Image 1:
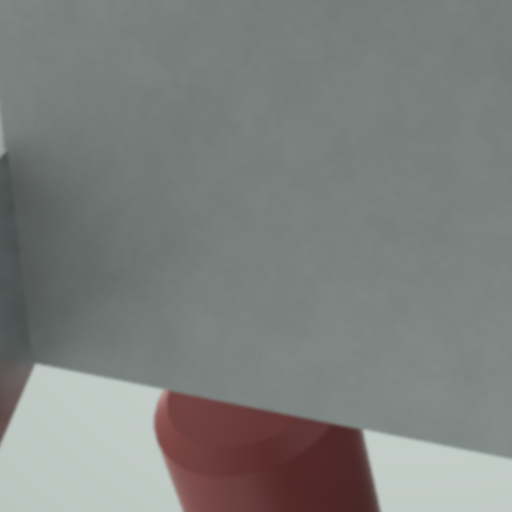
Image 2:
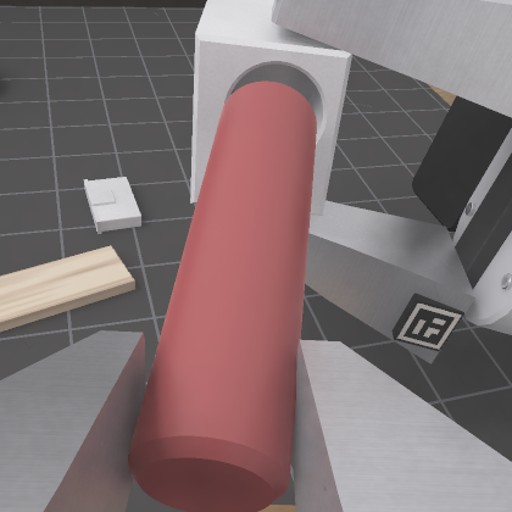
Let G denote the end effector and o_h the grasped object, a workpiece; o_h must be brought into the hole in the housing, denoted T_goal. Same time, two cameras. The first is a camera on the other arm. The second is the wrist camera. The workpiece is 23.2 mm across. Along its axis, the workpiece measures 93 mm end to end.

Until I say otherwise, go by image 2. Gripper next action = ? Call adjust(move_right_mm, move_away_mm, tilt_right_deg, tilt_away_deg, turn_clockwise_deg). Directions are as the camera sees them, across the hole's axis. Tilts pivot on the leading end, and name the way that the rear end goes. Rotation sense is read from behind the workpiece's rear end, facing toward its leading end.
adjust(1.6, 3.7, 6, -11, 0)
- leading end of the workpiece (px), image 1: [249, 380]
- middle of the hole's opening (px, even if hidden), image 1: [274, 291]
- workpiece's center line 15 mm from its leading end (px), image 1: [275, 470]
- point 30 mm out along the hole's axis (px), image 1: [269, 496]
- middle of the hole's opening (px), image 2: [275, 115]
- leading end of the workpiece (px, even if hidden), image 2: [269, 122]
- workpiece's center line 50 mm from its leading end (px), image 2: [243, 271]
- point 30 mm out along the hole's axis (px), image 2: [277, 163]
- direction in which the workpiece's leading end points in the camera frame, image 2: [0.09, -0.76, 0.65]
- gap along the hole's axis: 14.7 mm
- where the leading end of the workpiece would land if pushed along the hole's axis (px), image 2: [268, 101]
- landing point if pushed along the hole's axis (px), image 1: [250, 274]
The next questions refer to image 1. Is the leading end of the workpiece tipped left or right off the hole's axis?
left
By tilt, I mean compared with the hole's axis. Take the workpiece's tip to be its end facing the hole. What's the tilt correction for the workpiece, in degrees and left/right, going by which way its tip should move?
12.8° right
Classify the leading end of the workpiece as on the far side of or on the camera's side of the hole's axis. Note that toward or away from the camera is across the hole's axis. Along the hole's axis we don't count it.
far side
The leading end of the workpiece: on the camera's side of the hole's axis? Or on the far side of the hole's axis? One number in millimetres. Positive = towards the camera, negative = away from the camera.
-3.1
